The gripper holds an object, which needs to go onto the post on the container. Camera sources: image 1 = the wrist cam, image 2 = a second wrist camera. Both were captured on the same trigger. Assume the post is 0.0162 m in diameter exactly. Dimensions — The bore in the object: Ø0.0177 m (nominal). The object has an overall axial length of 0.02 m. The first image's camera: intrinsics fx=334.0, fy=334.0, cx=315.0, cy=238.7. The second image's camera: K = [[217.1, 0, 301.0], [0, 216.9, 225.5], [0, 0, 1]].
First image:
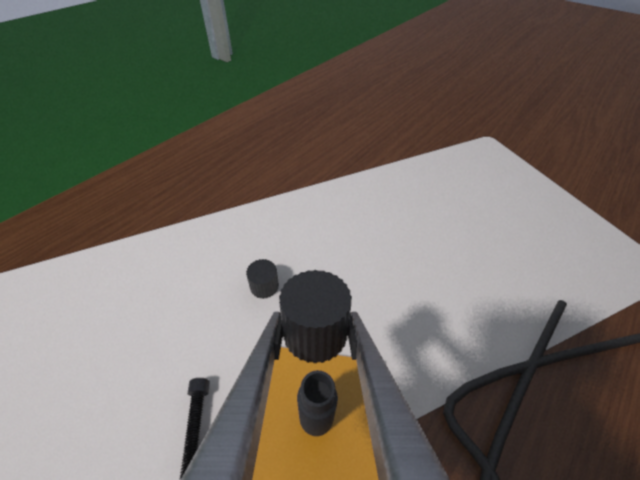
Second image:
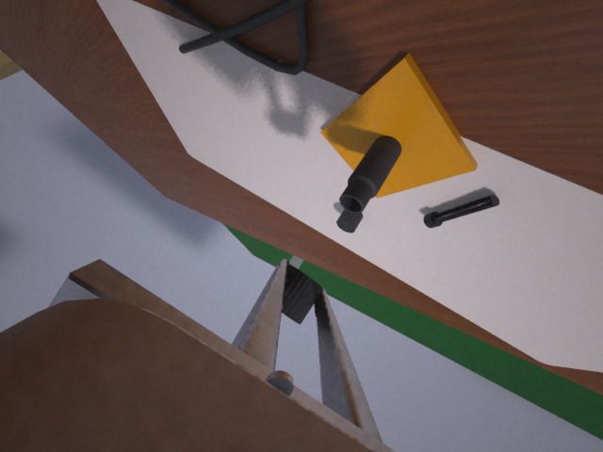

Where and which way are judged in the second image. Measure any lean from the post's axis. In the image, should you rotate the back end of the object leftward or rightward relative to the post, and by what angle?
Rightward, 2°
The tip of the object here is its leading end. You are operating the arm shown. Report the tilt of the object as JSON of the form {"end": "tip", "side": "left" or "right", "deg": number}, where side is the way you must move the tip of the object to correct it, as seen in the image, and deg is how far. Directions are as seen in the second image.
{"end": "tip", "side": "left", "deg": 2}
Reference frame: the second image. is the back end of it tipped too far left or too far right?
left
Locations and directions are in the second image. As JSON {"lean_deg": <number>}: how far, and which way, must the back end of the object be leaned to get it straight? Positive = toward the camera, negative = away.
{"lean_deg": 7}
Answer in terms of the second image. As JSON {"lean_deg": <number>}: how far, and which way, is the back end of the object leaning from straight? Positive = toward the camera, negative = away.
{"lean_deg": -7}
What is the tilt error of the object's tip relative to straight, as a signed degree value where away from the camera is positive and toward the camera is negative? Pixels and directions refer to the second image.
-7°
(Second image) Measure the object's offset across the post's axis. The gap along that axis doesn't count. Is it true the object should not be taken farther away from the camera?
Yes
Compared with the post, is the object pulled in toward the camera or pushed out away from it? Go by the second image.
Pushed out
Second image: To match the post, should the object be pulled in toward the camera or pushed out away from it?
Pulled in
